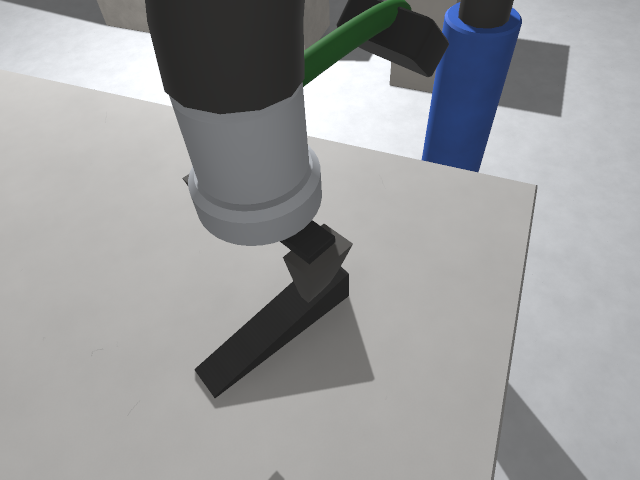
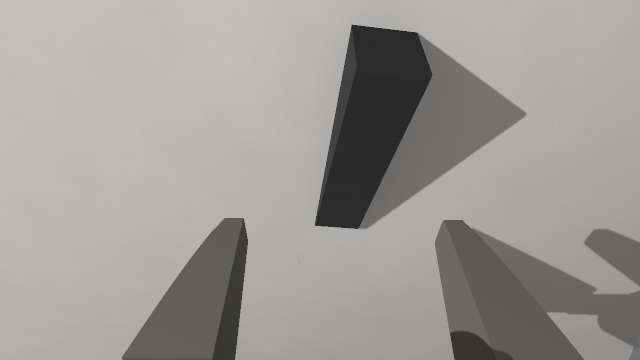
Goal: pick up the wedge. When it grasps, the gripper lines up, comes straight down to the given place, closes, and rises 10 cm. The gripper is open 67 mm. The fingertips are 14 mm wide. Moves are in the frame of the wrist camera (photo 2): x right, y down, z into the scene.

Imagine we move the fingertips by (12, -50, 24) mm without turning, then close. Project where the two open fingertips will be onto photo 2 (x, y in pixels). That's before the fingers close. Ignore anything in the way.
(287, 98) and (452, 101)

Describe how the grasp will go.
It's held firmly, and lifts cleanly.

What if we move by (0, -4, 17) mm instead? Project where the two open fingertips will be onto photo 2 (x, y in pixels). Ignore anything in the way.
(253, 213) and (426, 214)
